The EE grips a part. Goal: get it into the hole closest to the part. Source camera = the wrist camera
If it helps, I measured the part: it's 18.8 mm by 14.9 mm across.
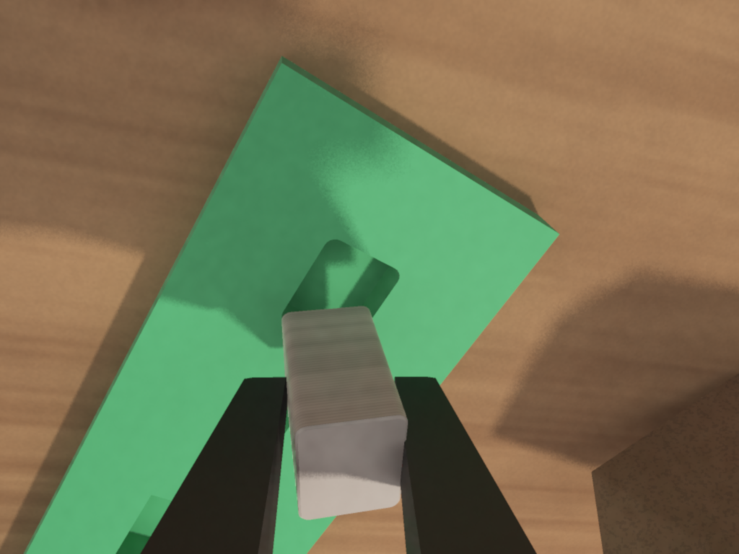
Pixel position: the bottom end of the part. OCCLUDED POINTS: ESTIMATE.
x=326, y=352

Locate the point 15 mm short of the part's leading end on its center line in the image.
x=339, y=414

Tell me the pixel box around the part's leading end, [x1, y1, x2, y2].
[281, 304, 370, 396]

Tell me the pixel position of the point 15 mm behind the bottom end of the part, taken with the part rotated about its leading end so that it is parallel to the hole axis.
x=333, y=409

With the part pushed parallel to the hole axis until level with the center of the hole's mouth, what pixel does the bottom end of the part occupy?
x=322, y=321

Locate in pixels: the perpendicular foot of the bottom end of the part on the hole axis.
x=345, y=325

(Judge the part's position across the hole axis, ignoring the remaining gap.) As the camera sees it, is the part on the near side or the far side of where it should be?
the far side

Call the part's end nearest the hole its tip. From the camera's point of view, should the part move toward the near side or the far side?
Toward the near side.

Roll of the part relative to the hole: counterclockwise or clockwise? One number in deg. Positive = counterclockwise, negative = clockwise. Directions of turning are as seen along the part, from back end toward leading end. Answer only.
31

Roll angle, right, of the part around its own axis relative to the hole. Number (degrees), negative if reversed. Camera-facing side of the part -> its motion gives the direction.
-31

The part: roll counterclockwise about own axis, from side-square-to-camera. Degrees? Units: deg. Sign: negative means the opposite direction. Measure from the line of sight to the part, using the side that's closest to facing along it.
-9

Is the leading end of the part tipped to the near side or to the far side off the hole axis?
near side

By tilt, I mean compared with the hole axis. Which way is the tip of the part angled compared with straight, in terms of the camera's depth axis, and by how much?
Toward the camera, 4°

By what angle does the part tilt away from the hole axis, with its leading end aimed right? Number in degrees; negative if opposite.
-3

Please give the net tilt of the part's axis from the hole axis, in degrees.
5
